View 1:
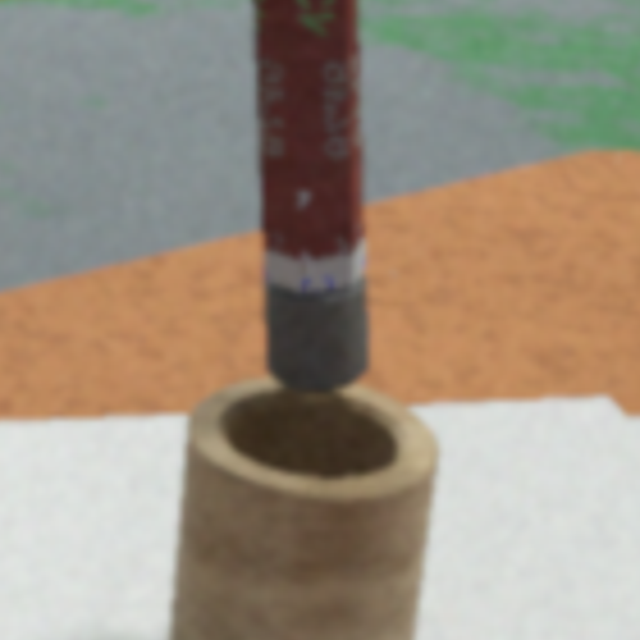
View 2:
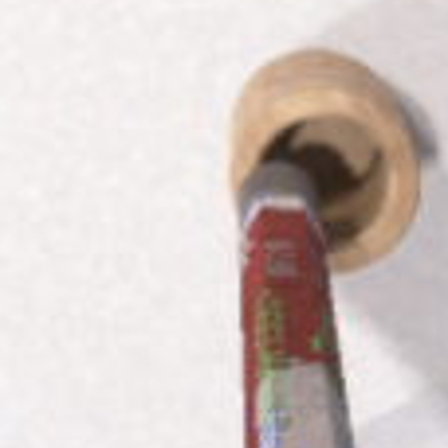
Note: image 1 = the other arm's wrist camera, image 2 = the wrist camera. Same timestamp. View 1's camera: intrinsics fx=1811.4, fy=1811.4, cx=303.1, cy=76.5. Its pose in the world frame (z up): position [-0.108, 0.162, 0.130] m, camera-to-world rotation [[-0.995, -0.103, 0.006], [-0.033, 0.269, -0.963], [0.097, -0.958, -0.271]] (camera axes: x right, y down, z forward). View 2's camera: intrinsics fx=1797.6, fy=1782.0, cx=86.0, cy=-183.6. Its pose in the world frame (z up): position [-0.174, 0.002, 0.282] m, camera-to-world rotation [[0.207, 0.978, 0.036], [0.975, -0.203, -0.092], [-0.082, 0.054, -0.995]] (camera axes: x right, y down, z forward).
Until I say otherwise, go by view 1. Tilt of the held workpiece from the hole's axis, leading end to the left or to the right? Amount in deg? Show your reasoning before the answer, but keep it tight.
Leading end at [318, 375]
30 mm back along its center line: [308, 86]
If it were straight, that would be at [349, 89]
The difference has a component of 40.7 px to the left
At about 10.42 px/mm, that's 40.7 / 10.42 = 3.9 mm
Its back end leans asin(3.9 / 30) = 7° that way, so its leading end points to the right
Final answer: right, 7°
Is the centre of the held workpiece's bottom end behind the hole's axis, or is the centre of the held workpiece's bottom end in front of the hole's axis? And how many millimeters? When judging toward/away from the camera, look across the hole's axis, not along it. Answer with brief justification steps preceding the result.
View 1: leading end at [318, 375], hole at [313, 431]
View 2: leading end at [277, 197], hole at [324, 182]
Let g be the gap along the axis, d the offset away from view 1's camera, and s the offset to the right in view 1
s ≈ -0.1 mm
In view 1 it looks 5.5 mm out along the axis: 0.89 g + 0.45 d = 5.5
In view 2 it looks -6.3 mm across the axis (right is positive): -1.0 d + 0.01 s = -6.3
Solving: g = 3.0 mm, d = 6.3 mm
Final answer: behind, 6.3 mm
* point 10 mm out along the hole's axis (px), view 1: [323, 337]
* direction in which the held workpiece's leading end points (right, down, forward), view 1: [0.03, 0.97, 0.25]
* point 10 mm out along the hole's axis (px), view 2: [328, 202]
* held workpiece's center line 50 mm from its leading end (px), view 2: [294, 389]
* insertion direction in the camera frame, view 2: [0.08, -0.05, 1.00]
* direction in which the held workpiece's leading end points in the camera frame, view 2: [0.07, -0.18, 0.98]
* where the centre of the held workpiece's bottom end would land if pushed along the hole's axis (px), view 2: [276, 191]
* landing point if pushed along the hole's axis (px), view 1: [315, 403]
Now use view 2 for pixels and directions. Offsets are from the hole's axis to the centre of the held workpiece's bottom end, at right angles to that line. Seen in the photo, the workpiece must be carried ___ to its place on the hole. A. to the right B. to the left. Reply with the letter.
A
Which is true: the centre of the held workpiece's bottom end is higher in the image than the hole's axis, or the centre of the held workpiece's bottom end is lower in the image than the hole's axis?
lower
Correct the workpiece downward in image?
No
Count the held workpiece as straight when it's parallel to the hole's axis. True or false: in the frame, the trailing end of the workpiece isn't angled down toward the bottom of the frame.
False
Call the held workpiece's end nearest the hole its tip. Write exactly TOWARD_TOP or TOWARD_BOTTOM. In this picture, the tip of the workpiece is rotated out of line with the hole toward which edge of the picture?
TOWARD_TOP
